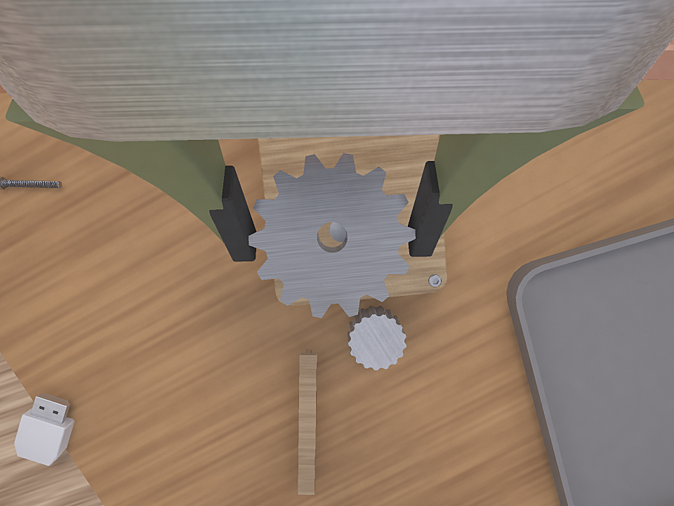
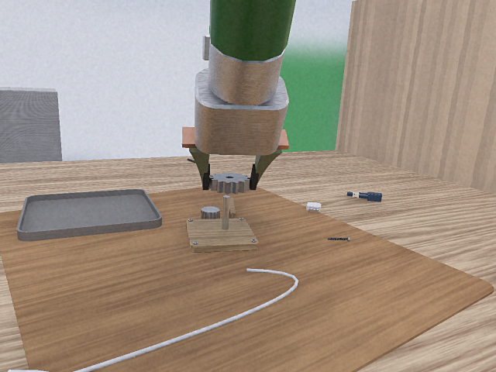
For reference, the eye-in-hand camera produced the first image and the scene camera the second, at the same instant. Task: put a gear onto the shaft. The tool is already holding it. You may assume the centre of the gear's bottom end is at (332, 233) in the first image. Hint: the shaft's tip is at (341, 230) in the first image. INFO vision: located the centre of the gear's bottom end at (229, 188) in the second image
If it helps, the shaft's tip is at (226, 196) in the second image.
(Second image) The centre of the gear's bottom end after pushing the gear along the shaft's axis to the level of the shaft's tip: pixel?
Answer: (229, 196)

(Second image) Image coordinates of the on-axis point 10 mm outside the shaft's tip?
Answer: (226, 187)

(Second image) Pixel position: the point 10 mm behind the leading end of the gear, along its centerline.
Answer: (229, 179)

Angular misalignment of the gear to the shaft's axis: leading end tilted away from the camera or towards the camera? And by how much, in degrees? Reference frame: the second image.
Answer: 0°

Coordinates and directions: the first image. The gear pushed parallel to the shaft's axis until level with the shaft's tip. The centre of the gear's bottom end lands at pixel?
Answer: (332, 230)

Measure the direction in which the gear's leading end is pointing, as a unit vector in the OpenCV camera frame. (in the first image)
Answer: [-0.02, -0.13, 0.99]

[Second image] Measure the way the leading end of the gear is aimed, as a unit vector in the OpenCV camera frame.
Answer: [-0.04, 0.96, 0.27]

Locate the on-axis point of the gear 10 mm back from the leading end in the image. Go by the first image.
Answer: (332, 236)

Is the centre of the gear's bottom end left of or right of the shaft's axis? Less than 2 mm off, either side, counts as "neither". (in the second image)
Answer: right

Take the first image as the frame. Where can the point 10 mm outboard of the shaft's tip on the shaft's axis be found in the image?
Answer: (342, 233)
